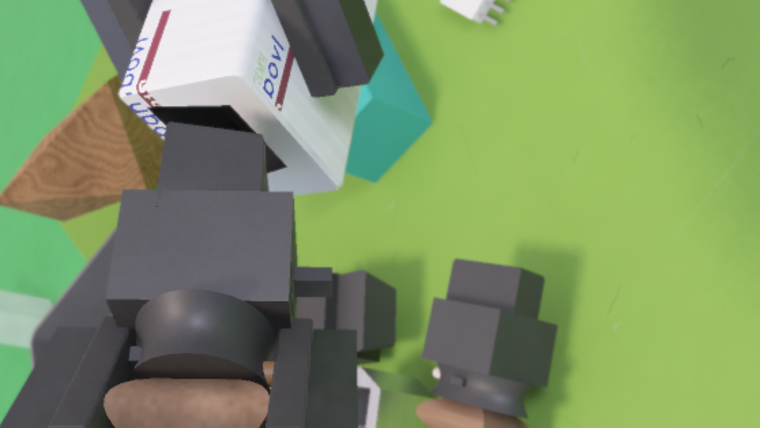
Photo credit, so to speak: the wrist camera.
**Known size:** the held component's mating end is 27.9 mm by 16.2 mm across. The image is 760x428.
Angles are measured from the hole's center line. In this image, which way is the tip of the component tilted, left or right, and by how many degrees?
Left, 9 degrees
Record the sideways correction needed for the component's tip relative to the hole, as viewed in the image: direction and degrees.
Right, 9°
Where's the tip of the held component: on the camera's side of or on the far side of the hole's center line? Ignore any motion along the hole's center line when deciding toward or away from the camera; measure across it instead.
camera's side
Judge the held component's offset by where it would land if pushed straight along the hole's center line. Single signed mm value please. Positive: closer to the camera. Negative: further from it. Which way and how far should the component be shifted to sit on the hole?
-5.9
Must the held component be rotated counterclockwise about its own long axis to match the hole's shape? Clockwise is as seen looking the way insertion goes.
yes
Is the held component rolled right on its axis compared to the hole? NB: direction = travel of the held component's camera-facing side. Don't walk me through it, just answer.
yes
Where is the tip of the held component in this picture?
(222, 163)
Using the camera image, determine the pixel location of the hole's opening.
(223, 142)
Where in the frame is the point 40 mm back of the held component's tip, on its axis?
(202, 382)
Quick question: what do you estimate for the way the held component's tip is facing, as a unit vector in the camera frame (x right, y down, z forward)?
[0.01, -0.81, 0.58]
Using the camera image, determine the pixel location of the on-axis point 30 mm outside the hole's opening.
(183, 287)
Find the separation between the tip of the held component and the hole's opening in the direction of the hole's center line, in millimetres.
7.8 mm
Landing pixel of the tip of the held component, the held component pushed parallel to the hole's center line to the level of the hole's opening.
(232, 128)
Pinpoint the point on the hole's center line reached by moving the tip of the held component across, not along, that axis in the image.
(213, 178)
